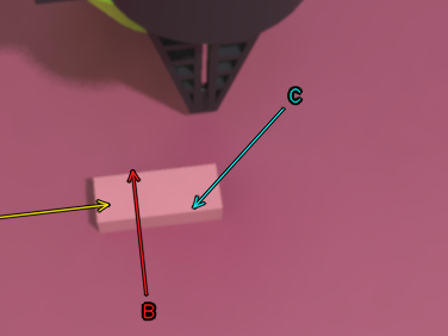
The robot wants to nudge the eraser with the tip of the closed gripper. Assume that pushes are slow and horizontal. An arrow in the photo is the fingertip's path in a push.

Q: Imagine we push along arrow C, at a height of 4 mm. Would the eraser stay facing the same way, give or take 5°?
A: No
